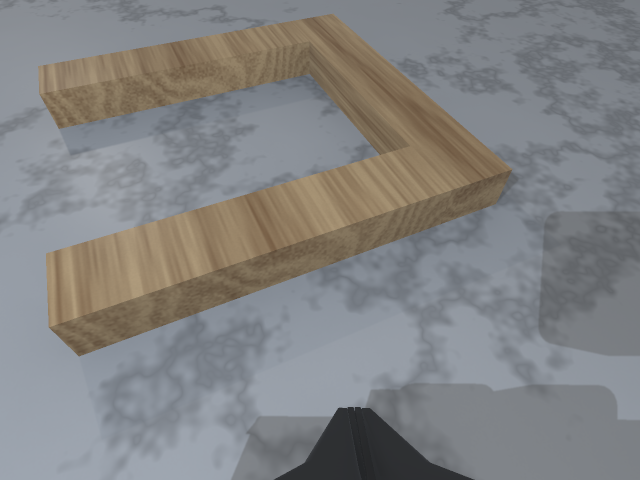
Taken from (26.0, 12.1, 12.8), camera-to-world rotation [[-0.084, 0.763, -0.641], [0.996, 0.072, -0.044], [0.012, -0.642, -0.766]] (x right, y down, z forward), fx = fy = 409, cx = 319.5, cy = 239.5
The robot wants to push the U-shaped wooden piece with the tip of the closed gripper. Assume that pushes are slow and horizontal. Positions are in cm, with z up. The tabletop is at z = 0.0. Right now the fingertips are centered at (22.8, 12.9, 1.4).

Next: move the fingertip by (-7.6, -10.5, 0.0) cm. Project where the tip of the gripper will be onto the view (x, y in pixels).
(93, 196)

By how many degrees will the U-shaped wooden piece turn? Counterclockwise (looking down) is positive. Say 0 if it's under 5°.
-24
